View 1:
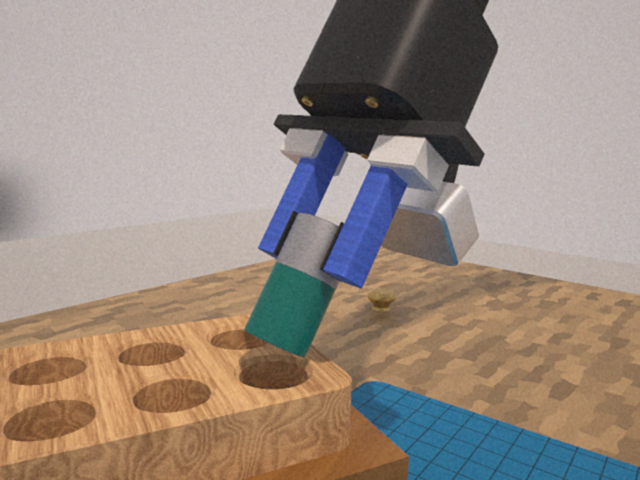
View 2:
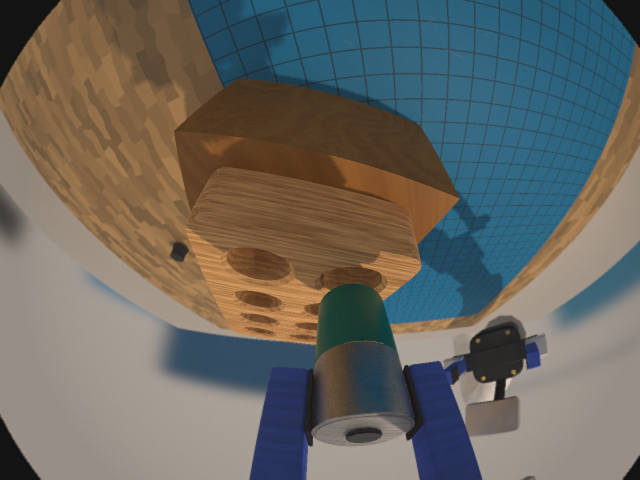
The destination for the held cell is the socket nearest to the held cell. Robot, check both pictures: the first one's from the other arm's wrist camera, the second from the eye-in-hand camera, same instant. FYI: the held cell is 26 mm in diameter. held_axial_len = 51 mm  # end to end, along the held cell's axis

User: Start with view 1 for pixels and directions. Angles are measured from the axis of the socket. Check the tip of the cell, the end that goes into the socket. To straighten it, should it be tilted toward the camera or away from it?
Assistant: Away from it
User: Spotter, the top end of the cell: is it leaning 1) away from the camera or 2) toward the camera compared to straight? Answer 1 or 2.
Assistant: 1
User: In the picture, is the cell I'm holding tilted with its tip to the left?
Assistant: Yes
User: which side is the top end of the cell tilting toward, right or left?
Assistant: right
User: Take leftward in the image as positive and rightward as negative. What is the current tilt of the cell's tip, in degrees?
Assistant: 25°
